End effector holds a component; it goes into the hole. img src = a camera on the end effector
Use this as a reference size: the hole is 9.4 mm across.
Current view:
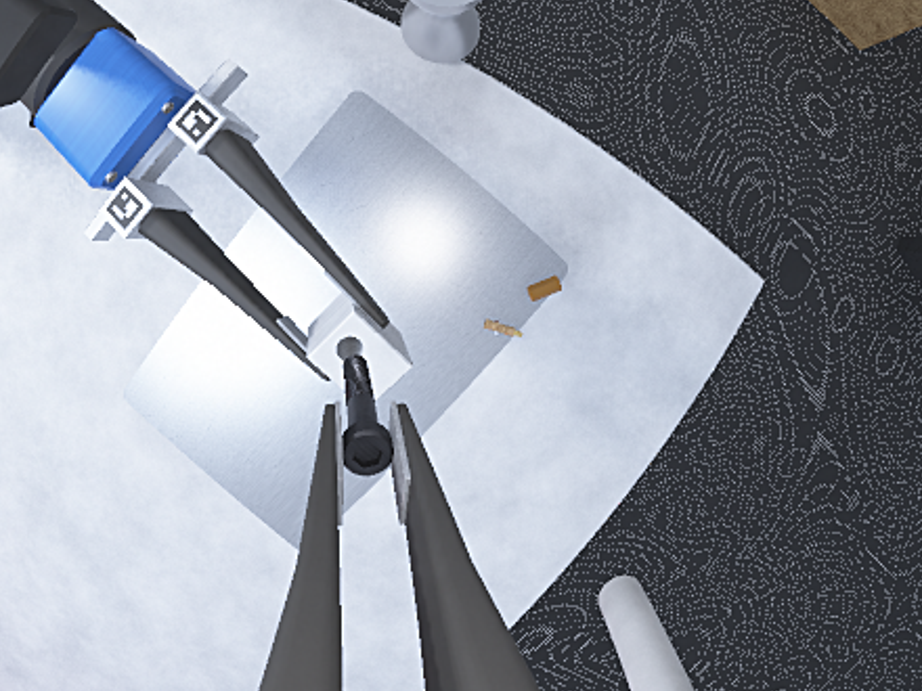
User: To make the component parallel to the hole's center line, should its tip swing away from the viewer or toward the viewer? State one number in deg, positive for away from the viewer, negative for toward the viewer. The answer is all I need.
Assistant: 0

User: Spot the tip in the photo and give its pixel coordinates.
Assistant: (355, 365)

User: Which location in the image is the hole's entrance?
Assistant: (349, 349)

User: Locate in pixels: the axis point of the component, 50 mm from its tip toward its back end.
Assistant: (366, 444)

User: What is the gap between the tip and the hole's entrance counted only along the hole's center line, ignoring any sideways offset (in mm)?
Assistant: 17.5 mm

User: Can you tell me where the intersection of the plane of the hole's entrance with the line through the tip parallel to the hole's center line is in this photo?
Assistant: (352, 346)
